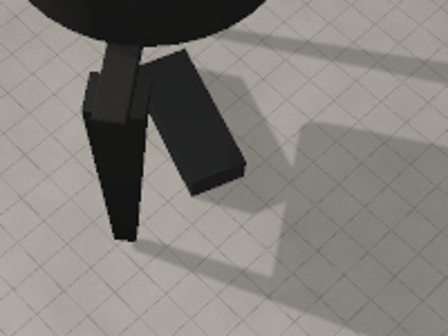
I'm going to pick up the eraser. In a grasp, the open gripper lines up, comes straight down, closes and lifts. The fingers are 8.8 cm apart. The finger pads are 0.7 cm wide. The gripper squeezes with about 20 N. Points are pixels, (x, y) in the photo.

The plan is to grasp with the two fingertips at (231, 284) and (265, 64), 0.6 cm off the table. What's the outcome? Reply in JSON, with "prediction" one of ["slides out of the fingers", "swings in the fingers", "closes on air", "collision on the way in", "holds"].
{"prediction": "slides out of the fingers"}
